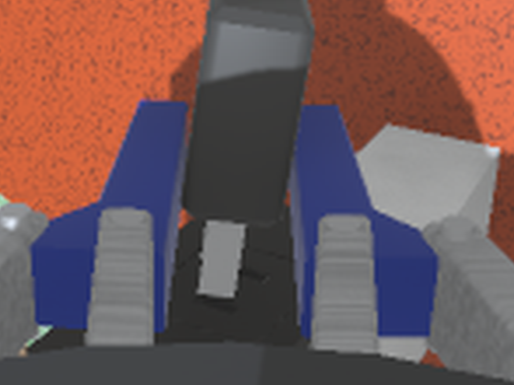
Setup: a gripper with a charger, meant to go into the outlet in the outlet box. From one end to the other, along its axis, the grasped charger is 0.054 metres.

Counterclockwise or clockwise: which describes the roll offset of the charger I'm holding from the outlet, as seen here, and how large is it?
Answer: Counterclockwise, 27°.
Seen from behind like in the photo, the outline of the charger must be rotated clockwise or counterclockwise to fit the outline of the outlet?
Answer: clockwise
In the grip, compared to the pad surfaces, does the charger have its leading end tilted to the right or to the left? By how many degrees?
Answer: left, 7 deg
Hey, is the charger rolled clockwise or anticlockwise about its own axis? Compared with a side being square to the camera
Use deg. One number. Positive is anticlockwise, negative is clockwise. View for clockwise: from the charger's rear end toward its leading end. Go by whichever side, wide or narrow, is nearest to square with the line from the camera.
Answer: 3
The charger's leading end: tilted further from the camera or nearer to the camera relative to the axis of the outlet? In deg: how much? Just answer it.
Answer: nearer, 2 deg
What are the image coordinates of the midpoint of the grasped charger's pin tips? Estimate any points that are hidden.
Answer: (216, 277)
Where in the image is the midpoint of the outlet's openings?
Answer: (233, 287)
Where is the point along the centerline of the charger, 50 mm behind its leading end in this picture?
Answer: (258, 12)
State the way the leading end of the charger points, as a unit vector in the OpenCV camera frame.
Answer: [-0.15, 0.97, 0.22]
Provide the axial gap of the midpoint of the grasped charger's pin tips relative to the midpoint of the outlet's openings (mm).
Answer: 3 mm
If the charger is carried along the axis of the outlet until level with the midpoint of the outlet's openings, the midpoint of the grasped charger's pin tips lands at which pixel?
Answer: (216, 291)
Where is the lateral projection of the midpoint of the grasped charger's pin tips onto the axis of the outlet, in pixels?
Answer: (233, 274)
